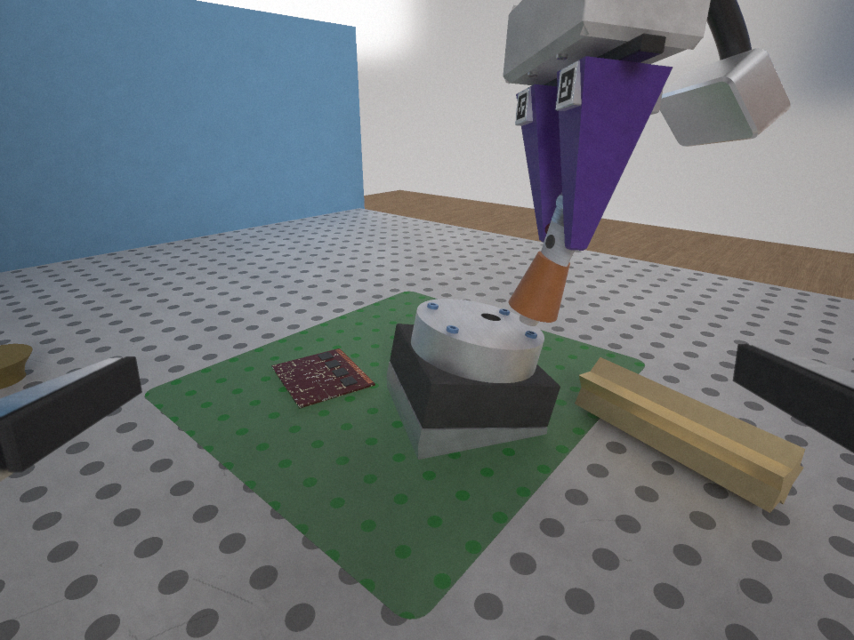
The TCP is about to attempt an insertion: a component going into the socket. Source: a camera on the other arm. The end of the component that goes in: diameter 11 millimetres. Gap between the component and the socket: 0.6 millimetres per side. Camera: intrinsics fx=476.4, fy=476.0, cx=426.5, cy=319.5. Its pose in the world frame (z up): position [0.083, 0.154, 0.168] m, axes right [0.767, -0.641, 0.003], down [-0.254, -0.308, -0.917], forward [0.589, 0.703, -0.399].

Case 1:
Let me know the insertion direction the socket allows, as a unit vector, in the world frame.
[-0.18, 0.08, -0.98]
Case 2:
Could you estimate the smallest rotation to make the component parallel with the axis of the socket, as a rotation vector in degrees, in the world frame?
[-8, 1, 1]
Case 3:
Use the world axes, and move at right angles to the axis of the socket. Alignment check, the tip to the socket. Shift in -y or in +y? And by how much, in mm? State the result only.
21.8 mm +y
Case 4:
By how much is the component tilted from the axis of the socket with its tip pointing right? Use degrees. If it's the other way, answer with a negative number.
-6
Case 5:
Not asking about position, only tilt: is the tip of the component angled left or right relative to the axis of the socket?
left
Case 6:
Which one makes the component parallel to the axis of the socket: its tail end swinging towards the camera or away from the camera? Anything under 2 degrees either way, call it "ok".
away
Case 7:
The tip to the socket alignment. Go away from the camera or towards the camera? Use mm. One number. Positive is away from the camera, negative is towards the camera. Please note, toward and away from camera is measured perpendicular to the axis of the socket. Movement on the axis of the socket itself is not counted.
7.9
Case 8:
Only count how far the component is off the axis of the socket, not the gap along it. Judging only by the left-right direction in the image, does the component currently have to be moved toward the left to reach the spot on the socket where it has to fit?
Yes
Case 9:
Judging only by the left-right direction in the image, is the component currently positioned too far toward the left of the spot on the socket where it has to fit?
No
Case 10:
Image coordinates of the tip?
x=527, y=321
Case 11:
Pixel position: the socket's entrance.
x=490, y=317
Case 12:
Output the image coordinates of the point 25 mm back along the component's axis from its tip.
x=543, y=282
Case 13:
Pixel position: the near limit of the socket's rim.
x=489, y=320
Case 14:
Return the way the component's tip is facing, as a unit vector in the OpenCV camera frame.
[-0.26, 0.86, 0.43]
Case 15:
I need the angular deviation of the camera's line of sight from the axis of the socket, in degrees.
72
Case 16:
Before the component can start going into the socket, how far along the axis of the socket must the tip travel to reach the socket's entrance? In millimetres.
5.6 mm
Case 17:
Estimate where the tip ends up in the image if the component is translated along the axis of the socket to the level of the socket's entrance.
x=525, y=330
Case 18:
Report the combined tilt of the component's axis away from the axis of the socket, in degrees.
8
